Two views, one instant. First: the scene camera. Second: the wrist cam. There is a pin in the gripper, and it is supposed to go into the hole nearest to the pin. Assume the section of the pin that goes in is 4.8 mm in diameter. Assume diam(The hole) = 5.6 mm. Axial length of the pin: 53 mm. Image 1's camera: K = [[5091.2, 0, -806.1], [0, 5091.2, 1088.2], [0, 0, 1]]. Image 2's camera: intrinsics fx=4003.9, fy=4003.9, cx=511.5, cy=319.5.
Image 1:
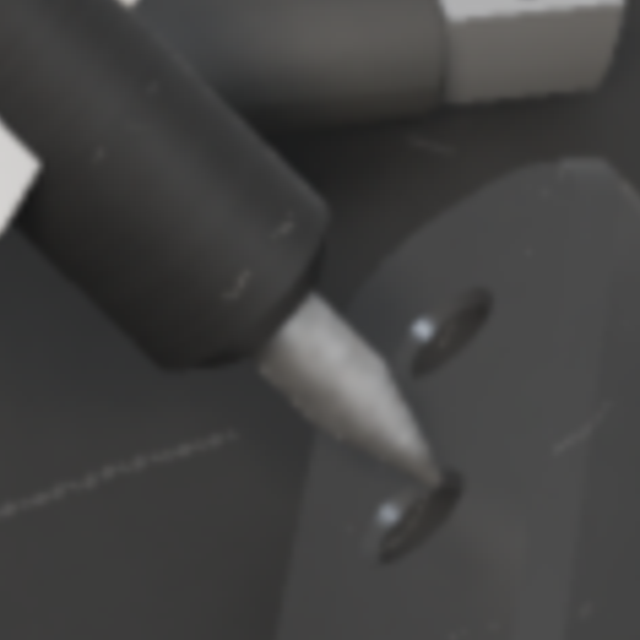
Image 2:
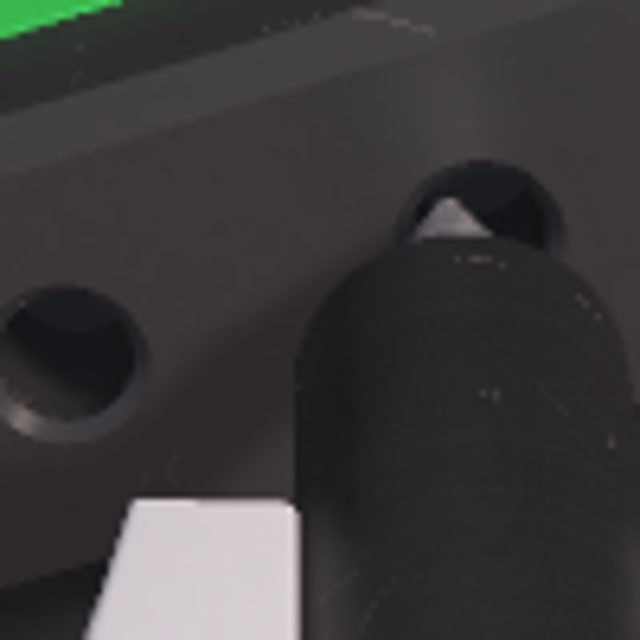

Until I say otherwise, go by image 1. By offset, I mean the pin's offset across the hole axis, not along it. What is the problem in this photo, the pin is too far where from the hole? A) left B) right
B

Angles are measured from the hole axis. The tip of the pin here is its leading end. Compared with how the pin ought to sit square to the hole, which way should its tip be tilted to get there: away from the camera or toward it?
Away from the camera
